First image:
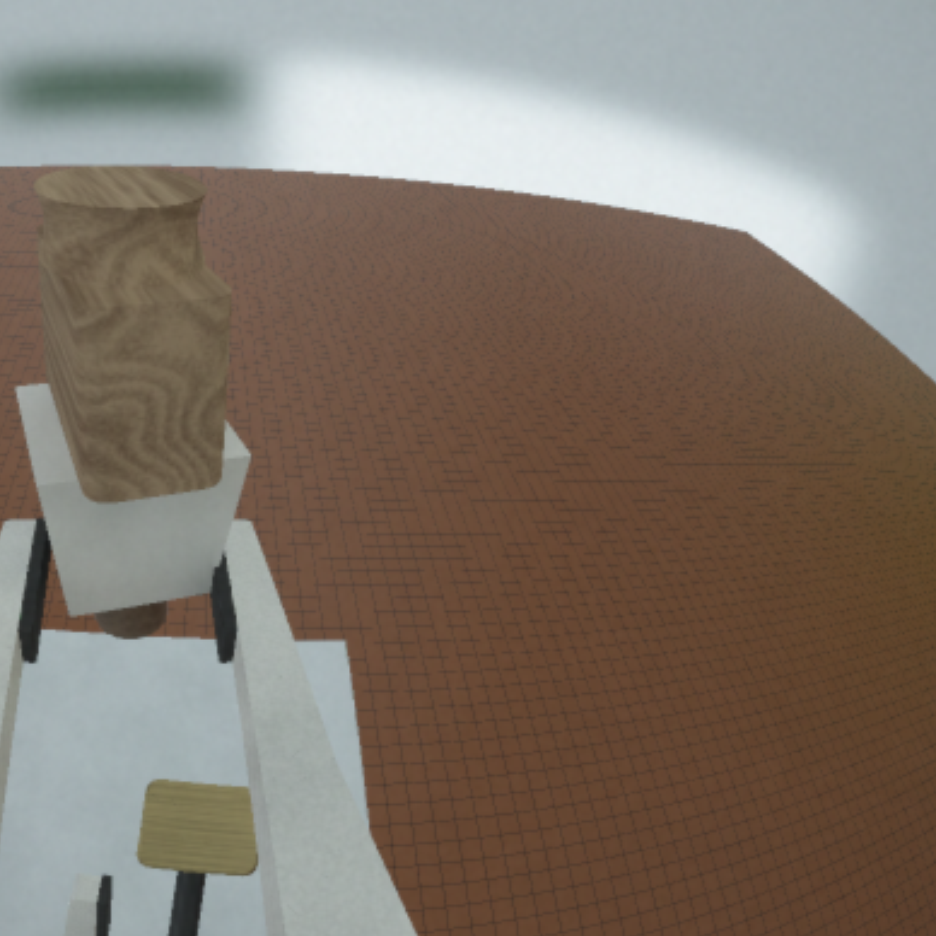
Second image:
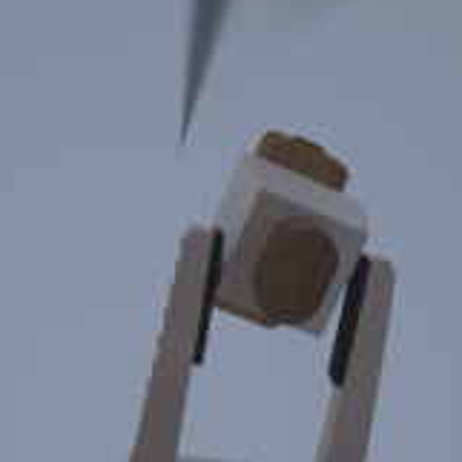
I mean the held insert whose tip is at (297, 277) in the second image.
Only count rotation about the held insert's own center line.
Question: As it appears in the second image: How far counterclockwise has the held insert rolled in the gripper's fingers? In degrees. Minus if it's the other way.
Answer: -13.2

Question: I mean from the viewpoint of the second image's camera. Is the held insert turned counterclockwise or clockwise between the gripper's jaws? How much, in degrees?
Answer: 13.2° clockwise

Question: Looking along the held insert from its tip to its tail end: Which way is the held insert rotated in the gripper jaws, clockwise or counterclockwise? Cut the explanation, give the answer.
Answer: Clockwise

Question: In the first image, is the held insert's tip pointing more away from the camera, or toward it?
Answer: Away
